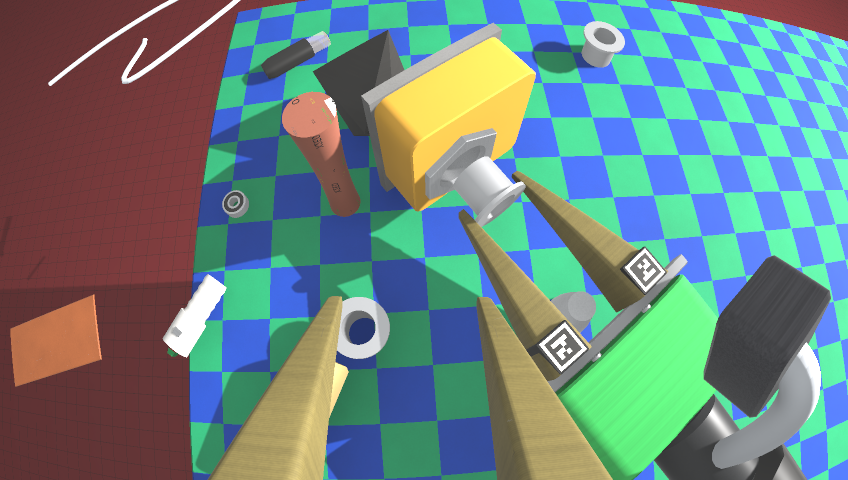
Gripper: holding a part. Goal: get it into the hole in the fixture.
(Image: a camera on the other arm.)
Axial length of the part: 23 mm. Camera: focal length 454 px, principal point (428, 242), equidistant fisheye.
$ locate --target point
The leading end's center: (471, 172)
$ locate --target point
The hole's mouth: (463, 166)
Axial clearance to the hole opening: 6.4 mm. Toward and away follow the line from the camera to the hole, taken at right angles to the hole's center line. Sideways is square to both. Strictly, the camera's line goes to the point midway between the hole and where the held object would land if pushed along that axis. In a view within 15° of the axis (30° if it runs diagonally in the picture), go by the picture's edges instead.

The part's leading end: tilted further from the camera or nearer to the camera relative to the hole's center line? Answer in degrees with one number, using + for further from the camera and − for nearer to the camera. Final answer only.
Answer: -2.2

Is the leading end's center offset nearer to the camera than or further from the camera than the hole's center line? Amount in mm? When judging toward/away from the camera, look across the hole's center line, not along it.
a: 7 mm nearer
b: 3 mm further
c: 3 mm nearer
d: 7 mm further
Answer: c

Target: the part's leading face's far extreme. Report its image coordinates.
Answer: (475, 177)

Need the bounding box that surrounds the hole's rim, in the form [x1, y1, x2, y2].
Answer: [443, 148, 482, 184]

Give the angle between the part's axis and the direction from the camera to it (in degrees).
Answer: 73.9°

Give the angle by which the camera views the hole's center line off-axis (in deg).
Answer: 70.5°

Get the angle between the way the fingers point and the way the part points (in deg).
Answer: 3.2°
